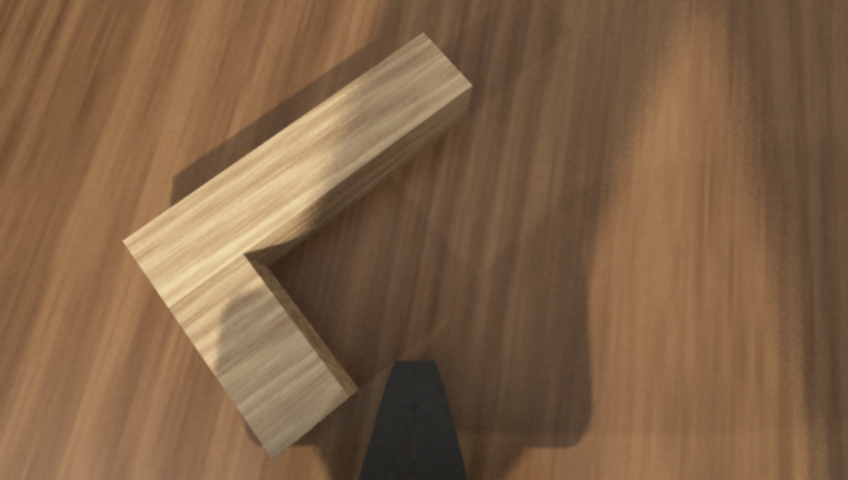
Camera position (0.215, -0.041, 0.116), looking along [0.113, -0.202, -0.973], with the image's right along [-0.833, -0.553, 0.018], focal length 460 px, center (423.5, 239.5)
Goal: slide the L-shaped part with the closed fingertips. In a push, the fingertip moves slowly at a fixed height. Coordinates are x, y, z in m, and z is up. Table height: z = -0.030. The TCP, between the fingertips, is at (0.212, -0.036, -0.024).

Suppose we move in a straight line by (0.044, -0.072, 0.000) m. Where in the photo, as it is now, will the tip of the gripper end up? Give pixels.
(426, 108)

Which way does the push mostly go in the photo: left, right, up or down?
up

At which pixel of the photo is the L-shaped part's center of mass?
(301, 225)

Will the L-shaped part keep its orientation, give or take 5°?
No
